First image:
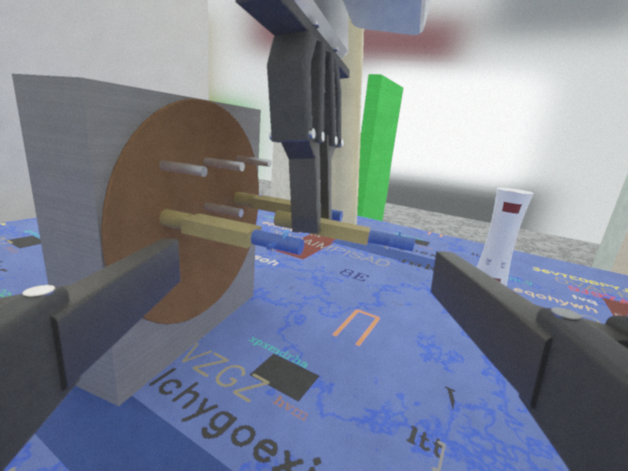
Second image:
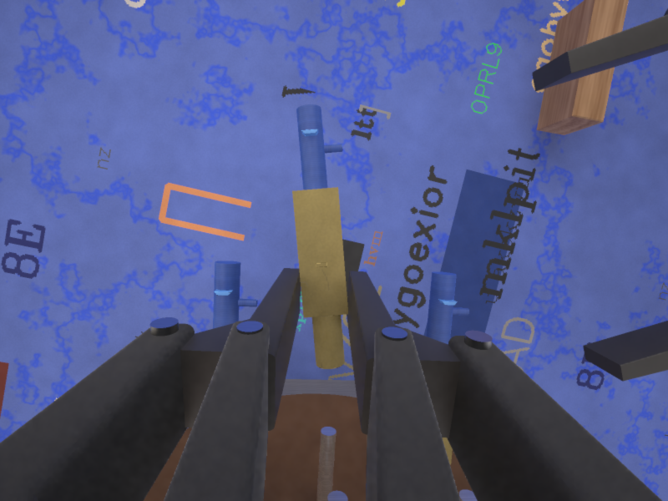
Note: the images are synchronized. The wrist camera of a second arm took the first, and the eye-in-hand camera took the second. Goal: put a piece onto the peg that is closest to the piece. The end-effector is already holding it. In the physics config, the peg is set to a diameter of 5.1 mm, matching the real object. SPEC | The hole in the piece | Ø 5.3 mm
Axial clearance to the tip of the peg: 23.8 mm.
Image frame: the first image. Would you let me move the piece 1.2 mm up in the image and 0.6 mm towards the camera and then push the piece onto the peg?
No. That move goes the wrong way. Tilt the piece's tail end 8.5° towards the camera, pivoting on its leading end. Move the piece 1.2 mm down in the image and 0.6 mm towards the camera. Then slide it straight on.
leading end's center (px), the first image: (276, 217)
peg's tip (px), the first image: (241, 213)
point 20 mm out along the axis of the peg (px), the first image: (269, 218)
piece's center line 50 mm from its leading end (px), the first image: (358, 233)
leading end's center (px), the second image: (330, 363)
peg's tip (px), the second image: (328, 431)
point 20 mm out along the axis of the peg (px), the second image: (332, 373)
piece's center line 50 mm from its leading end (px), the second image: (317, 210)
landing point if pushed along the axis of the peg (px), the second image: (326, 432)
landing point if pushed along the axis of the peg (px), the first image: (241, 211)
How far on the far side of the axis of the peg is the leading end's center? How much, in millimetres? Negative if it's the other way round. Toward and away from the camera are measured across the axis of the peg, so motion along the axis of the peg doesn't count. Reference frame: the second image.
-1.0
